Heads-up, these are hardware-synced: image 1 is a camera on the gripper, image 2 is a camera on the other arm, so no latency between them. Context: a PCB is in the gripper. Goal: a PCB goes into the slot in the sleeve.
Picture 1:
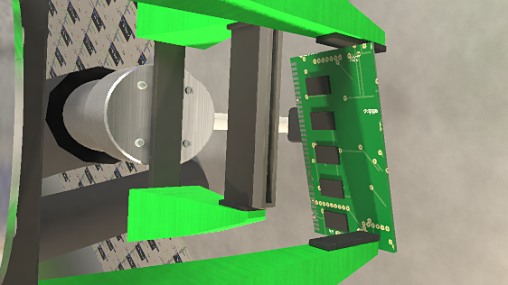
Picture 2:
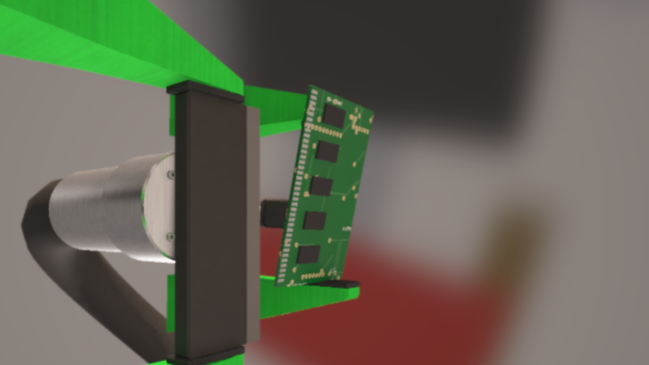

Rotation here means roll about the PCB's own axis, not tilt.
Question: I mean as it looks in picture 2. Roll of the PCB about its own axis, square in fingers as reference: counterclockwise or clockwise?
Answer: Clockwise
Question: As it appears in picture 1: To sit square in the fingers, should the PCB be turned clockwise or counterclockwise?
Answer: Clockwise
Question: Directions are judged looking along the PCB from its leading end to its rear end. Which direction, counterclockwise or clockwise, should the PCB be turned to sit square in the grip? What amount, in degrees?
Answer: Counterclockwise, 12°
